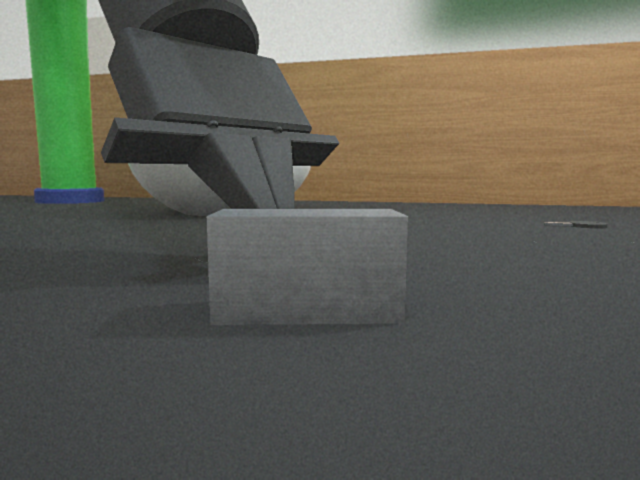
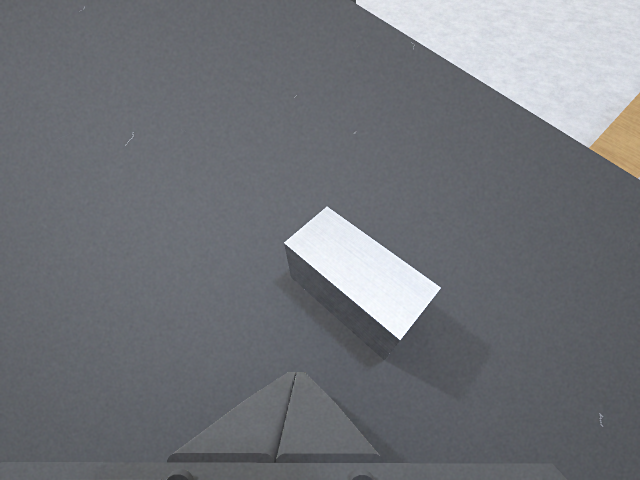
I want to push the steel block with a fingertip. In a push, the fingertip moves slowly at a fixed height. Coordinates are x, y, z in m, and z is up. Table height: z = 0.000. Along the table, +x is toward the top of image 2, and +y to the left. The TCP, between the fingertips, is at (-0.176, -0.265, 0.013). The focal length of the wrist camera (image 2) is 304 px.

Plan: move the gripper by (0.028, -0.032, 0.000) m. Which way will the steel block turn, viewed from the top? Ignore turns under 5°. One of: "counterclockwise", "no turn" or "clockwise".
counterclockwise
